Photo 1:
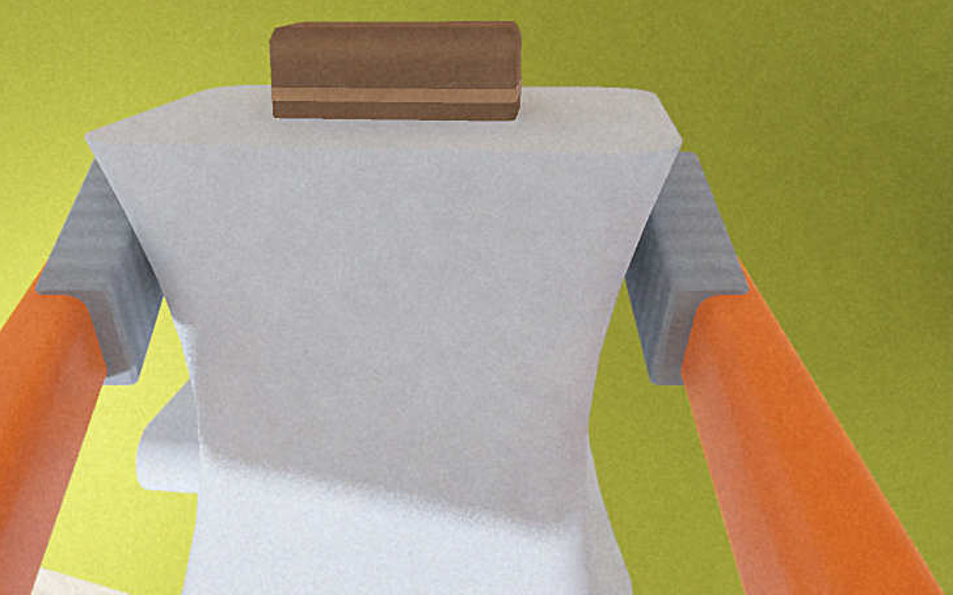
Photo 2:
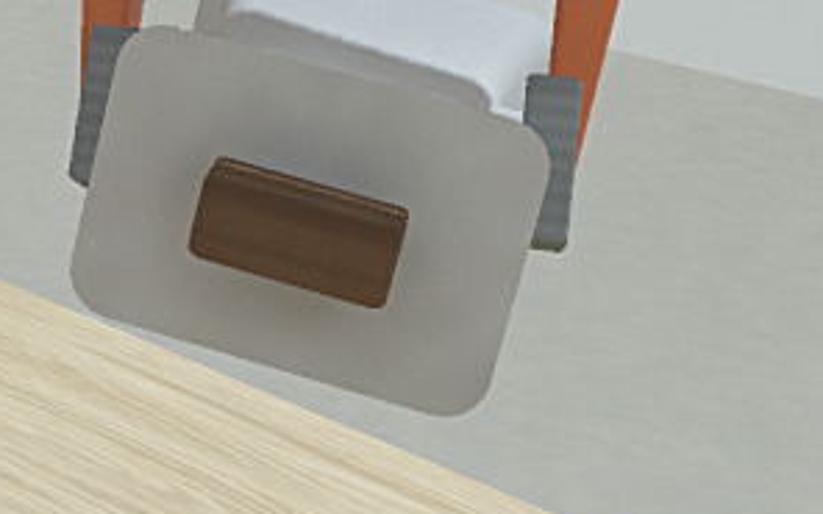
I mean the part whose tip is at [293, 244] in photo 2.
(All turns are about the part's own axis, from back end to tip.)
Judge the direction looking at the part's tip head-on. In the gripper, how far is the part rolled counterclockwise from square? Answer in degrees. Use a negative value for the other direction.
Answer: -9
